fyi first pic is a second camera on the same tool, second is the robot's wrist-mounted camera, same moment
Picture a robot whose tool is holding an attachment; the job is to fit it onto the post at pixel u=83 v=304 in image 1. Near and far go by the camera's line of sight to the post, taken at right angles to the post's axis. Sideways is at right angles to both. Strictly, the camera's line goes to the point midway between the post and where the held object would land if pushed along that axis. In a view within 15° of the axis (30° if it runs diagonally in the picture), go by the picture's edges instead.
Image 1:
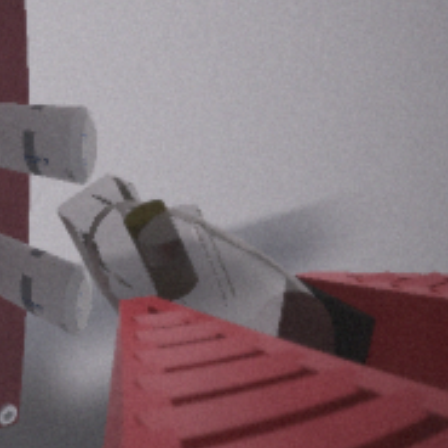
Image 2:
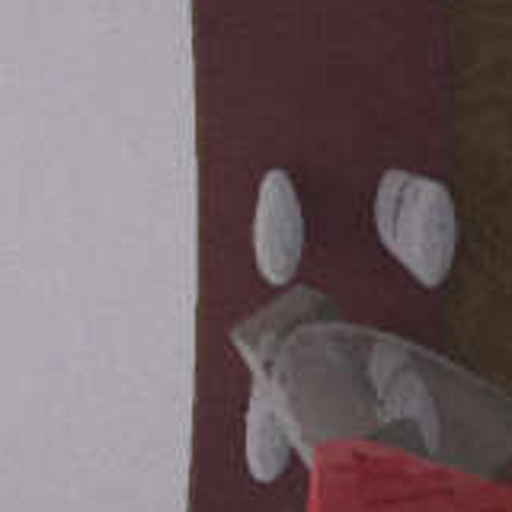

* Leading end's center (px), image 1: [105, 234]
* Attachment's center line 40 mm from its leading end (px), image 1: [211, 311]
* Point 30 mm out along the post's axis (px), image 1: [186, 352]
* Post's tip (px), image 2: [278, 235]
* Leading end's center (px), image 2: [296, 364]
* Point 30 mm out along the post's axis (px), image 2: [281, 269]
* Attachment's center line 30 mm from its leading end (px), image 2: [390, 435]
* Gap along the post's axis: 9.3 mm
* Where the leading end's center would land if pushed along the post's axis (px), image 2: [294, 347]
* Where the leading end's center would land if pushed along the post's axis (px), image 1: [76, 225]

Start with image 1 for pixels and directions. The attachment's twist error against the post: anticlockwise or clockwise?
The twist error is anticlockwise.

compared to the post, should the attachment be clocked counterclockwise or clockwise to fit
clockwise

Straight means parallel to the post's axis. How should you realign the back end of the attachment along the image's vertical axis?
Tilt it up

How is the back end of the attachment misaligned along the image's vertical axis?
Tilted down

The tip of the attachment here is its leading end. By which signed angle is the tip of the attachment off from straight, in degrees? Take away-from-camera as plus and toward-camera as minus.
+17°

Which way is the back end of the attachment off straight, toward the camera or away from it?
Toward the camera, by 17°.

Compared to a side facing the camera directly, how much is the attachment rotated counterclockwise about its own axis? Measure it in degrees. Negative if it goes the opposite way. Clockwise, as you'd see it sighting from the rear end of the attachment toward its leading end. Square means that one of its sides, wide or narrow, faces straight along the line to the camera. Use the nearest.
-24

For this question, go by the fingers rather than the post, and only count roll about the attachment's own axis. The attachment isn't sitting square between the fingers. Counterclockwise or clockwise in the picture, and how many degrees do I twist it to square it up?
Clockwise, 30°

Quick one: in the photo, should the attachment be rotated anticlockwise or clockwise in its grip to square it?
It should be rotated clockwise in its grip.

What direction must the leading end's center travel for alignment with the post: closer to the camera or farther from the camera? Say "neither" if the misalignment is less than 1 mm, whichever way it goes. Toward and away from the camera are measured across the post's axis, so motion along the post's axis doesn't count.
Farther

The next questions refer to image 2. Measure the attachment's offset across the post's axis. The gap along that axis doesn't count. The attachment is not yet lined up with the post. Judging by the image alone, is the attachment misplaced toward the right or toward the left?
Toward the right

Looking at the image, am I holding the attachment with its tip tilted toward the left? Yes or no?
Yes

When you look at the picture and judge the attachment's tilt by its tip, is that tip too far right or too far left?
The tip is too far left.
